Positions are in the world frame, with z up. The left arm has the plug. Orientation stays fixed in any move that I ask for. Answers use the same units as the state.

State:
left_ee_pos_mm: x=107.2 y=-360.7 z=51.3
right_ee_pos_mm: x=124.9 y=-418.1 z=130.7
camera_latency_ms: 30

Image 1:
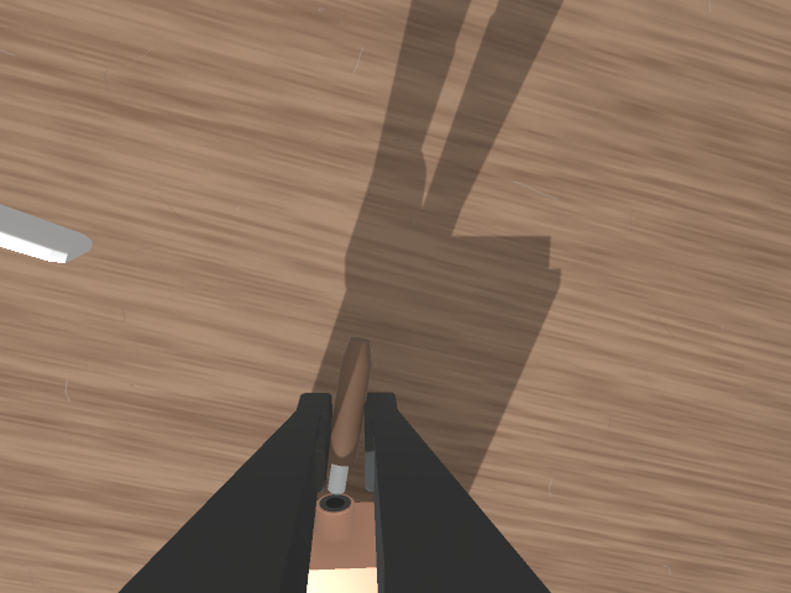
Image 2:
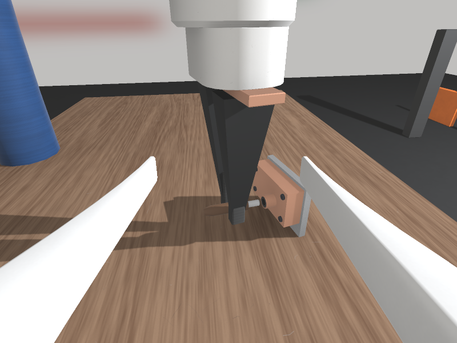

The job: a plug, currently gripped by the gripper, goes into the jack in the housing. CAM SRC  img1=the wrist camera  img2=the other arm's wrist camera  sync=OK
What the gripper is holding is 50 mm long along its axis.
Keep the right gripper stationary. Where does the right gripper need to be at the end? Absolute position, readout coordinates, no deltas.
x=124.9 y=-418.1 z=130.7
